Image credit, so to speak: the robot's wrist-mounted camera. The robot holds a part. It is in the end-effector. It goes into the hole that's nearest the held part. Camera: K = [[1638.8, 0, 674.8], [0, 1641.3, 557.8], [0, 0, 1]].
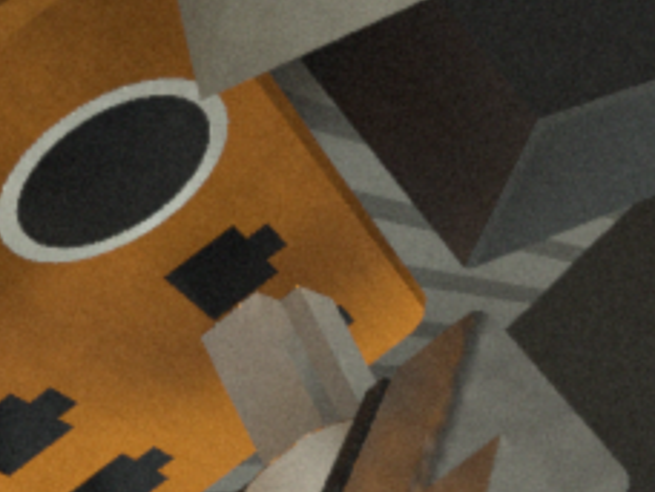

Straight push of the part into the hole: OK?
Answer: No. Swing the part's tail end 9° right and 6° farther from the camera, pivoting on its tip. Turn it 17° clockwise, as seen from its tail end. Move the part 4.5 mm closer to the camera. Then push it straight in.
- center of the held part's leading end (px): (269, 327)
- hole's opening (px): (223, 274)
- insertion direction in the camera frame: [-0.61, -0.78, 0.16]
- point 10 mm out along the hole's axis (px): (290, 363)
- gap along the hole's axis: 4.3 mm
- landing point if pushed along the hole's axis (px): (241, 290)
